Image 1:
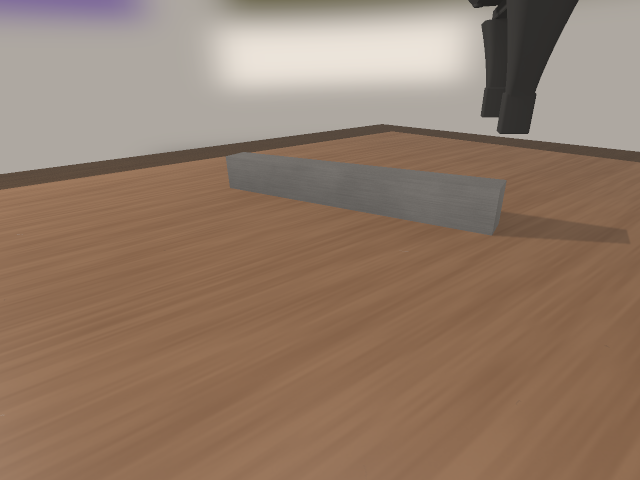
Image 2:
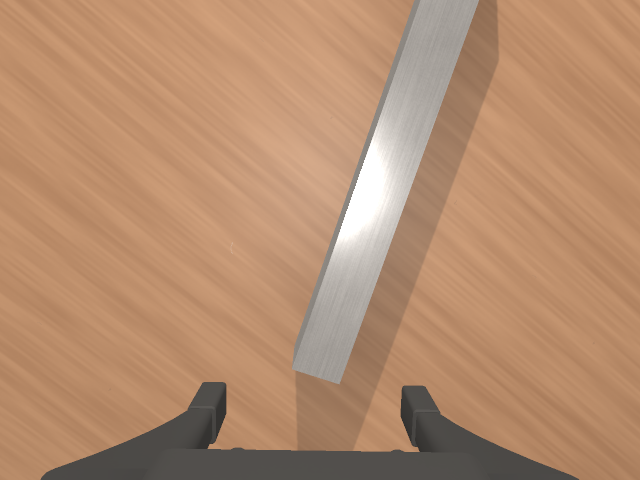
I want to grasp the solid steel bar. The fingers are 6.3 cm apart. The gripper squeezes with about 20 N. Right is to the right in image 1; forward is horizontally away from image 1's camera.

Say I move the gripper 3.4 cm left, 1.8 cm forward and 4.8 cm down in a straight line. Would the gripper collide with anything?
No
